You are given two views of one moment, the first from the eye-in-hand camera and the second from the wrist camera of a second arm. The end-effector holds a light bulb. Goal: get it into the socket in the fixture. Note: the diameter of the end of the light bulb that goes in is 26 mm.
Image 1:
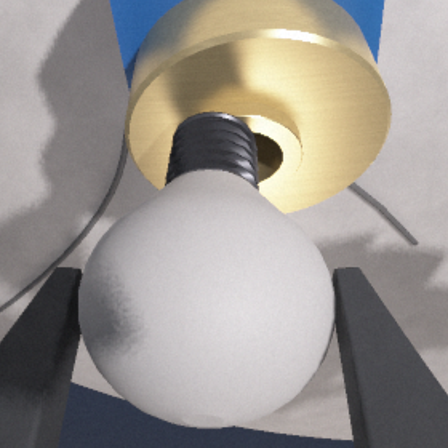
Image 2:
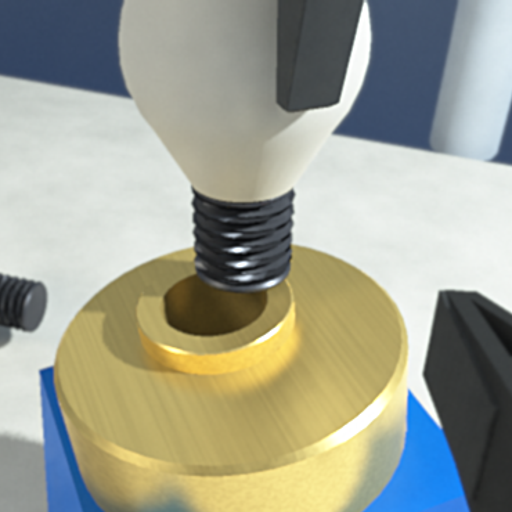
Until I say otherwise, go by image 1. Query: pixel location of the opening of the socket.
(240, 160)
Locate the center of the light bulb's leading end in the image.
(214, 142)
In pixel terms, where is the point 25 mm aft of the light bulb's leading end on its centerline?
(211, 201)
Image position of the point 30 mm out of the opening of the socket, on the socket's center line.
(246, 238)
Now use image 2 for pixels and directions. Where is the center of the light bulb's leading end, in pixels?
(242, 268)
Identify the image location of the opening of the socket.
(213, 301)
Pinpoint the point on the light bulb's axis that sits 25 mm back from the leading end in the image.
(243, 181)
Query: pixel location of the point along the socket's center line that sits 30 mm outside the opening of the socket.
(199, 200)
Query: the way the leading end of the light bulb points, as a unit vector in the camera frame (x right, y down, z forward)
[0.03, 0.82, 0.58]
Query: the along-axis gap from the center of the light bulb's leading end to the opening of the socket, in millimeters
2
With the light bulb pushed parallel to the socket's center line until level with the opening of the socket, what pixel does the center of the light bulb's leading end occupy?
(243, 273)
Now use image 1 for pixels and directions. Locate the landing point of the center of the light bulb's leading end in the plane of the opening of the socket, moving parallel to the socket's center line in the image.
(214, 138)
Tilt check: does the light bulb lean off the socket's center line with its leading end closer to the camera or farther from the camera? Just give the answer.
Farther
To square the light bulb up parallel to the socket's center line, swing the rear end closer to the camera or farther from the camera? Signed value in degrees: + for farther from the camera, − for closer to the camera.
6.5
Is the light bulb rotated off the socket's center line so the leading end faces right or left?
Right
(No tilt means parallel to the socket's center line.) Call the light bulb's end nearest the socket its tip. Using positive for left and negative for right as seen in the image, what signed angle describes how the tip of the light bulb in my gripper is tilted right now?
-2.4°
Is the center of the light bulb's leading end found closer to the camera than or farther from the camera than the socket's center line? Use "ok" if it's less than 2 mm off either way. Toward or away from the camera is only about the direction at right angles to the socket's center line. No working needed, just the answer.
Closer
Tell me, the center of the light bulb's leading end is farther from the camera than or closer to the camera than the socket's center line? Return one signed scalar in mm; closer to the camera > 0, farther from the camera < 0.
11
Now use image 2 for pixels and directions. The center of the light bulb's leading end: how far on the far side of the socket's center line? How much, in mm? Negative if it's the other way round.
10
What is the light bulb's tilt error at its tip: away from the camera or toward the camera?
The tip is off by 4.0° toward the camera.
